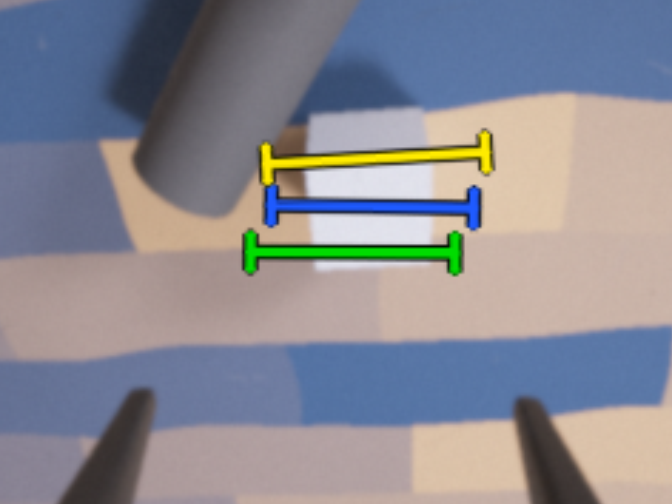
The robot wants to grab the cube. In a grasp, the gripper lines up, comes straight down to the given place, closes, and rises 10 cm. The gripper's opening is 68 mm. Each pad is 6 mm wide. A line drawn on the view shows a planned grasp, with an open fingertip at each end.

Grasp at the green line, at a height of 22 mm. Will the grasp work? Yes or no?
No
